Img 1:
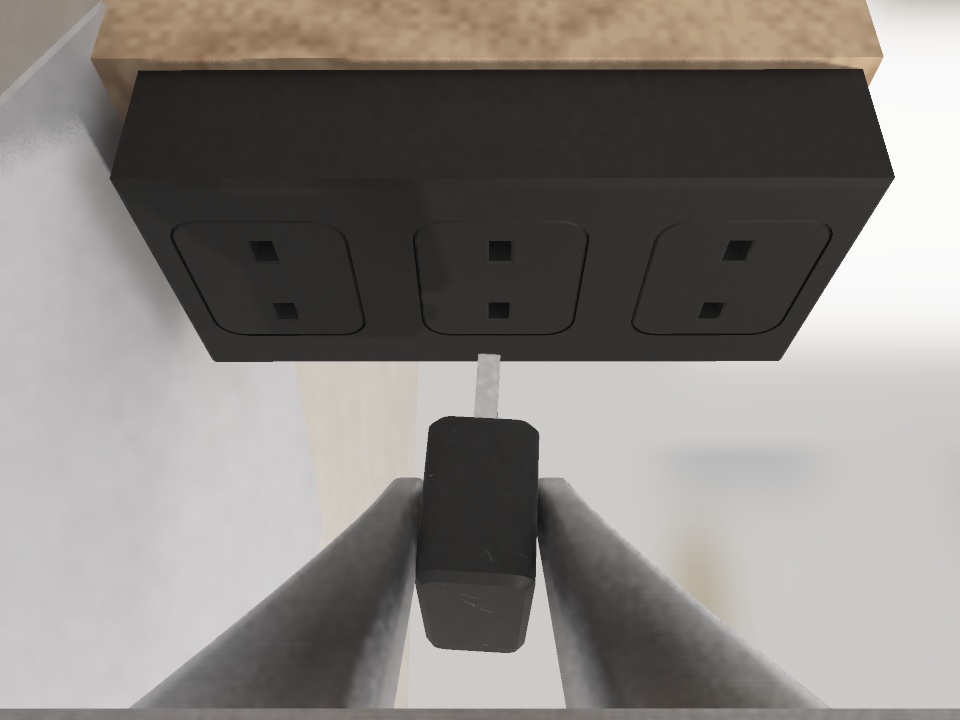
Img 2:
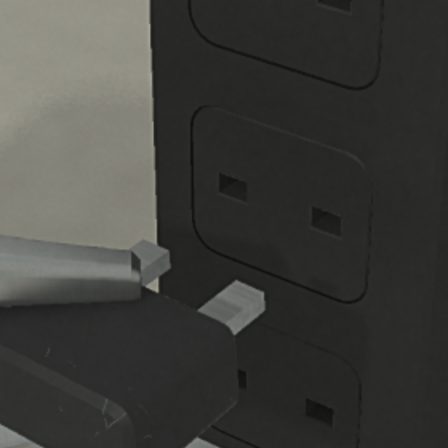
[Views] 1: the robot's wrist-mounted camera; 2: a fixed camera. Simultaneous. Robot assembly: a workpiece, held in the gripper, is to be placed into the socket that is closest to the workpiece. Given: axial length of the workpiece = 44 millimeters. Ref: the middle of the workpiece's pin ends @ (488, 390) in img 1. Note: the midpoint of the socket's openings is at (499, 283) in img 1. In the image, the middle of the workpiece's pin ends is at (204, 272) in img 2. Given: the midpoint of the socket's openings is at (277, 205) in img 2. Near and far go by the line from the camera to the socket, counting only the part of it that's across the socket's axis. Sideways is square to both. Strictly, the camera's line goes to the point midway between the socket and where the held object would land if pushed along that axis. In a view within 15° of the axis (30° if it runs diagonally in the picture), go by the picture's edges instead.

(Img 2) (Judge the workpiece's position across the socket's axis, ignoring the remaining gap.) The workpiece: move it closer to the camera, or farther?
Closer
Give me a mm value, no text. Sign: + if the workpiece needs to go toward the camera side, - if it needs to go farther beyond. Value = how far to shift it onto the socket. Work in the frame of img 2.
1.3
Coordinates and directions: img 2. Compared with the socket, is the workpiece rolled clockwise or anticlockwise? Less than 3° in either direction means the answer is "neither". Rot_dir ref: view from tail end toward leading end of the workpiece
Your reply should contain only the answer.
neither
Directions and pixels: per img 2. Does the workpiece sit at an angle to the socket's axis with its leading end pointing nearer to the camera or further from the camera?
Nearer
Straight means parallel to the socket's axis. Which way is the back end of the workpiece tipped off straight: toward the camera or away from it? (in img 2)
The back end is tipped away from the camera.
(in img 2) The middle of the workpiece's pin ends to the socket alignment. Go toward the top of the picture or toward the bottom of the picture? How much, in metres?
0.0021 m up
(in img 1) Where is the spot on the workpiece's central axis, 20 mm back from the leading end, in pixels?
(482, 486)
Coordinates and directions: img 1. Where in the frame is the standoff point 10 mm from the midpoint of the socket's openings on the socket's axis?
(500, 325)
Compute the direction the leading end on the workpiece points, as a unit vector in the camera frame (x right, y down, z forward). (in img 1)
[0.06, -0.85, 0.52]
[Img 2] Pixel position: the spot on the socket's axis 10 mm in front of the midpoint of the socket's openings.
(247, 227)
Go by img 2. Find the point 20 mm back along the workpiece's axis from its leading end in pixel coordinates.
(129, 328)
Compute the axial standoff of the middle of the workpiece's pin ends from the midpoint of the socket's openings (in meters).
0.0244
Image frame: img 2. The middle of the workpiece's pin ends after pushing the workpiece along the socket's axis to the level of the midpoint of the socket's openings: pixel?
(280, 216)
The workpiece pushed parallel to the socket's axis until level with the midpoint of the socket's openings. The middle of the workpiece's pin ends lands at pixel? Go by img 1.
(488, 285)
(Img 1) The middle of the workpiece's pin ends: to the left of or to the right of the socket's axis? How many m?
0.0024 m left
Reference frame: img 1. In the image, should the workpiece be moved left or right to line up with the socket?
Right
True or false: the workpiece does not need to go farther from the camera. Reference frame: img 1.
True
